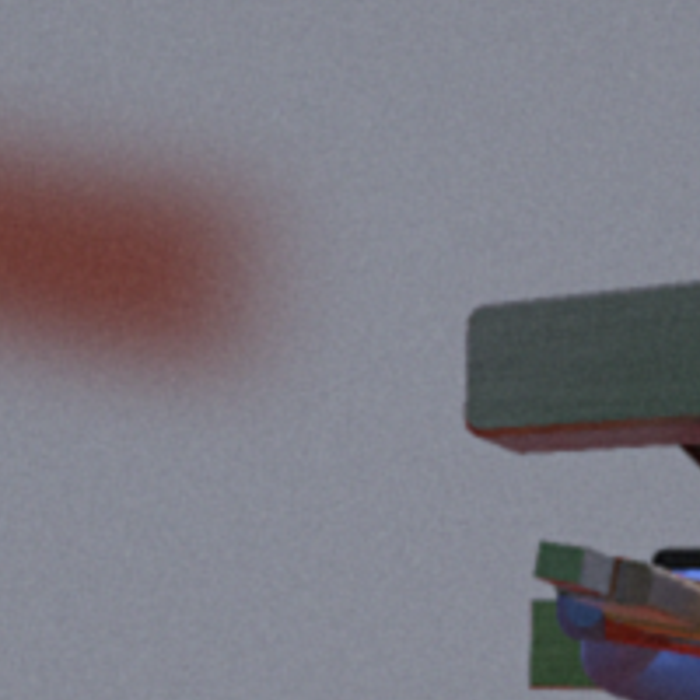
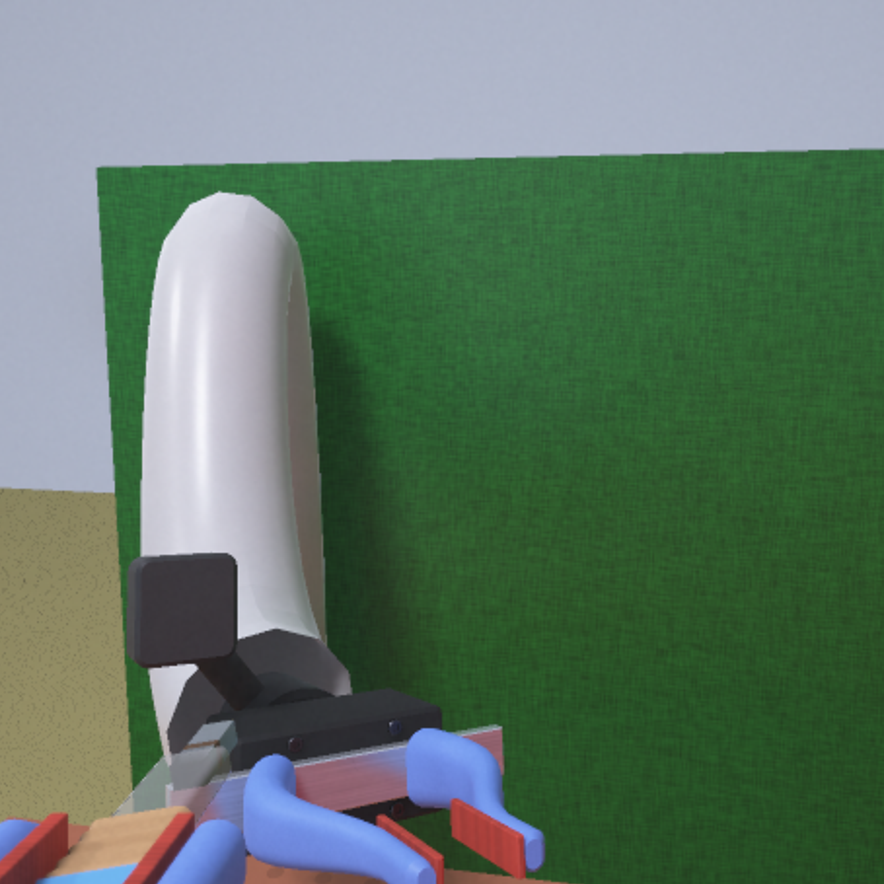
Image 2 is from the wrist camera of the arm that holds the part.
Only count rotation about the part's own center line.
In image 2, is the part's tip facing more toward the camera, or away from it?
away
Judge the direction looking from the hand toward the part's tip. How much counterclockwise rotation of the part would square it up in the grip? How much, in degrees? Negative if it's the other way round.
-9.5
